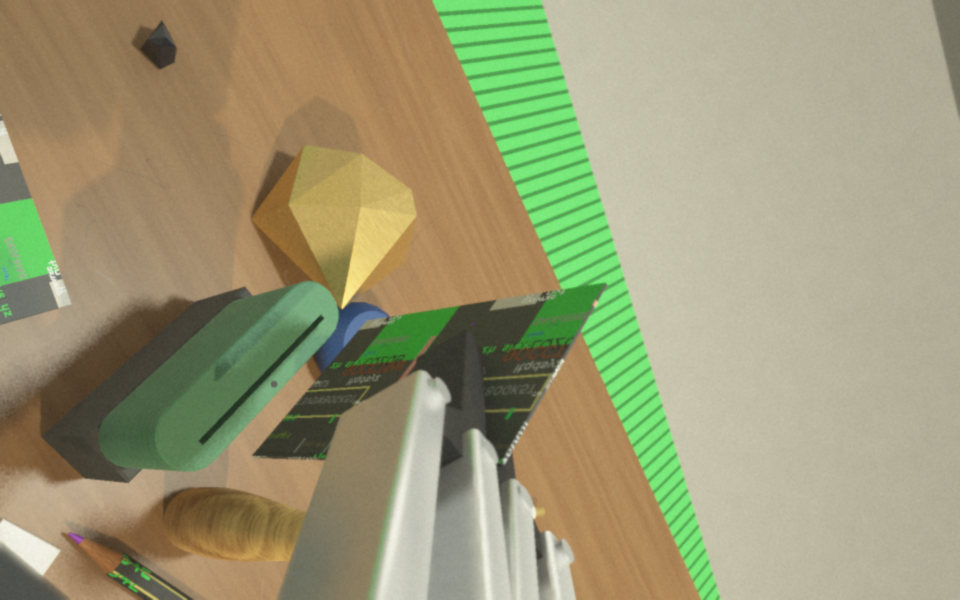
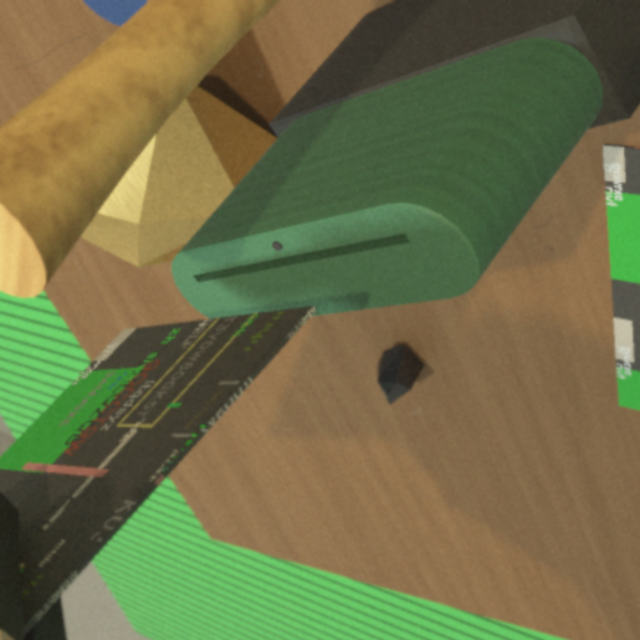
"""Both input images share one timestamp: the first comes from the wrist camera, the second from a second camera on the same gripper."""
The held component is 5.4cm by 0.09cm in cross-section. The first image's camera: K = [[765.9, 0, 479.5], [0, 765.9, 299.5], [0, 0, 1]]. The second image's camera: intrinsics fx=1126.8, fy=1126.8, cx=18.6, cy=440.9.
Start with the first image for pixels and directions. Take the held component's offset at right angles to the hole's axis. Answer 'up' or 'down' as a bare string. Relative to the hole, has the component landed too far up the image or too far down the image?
down

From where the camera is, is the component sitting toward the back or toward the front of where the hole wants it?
back

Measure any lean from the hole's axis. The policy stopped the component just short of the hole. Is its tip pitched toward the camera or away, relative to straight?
Its tip is pitched toward the camera.
